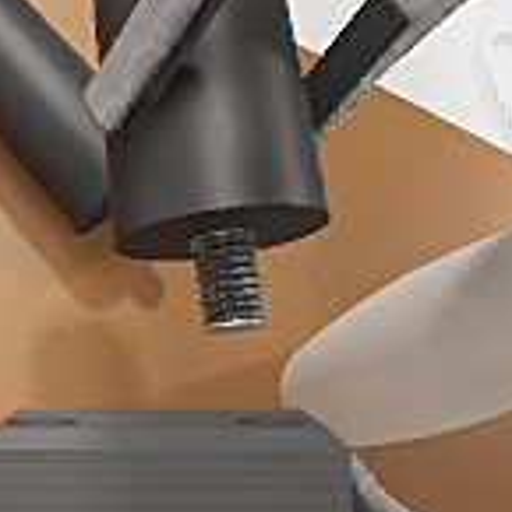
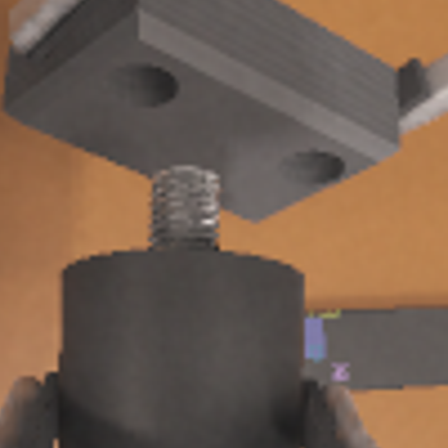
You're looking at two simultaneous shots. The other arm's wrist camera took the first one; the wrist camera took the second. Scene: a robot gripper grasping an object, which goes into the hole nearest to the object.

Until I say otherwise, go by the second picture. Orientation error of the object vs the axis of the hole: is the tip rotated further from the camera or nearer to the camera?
Nearer
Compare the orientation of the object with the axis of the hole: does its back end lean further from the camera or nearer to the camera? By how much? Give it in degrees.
Further, 11°
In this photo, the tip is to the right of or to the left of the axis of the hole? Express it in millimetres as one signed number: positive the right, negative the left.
+6.7
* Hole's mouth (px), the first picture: (272, 422)
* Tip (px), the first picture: (235, 329)
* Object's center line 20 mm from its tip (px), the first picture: (216, 199)
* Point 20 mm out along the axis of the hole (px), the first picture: (271, 290)
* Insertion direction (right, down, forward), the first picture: [0.00, 1.00, -0.02]
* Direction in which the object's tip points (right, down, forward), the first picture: [0.12, 0.98, -0.16]
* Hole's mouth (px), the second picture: (141, 86)
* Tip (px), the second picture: (185, 177)
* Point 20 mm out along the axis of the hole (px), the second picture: (135, 209)
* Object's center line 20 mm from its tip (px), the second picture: (182, 320)
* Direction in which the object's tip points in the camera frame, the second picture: [0.02, -0.95, 0.32]
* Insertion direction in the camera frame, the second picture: [0.02, -0.87, 0.49]
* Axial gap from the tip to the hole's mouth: 14.2 mm
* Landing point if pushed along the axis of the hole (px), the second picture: (187, 92)
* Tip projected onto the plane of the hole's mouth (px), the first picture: (235, 424)
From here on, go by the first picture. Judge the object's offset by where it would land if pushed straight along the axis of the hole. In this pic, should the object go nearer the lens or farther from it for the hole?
Farther
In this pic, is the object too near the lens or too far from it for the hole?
Too near
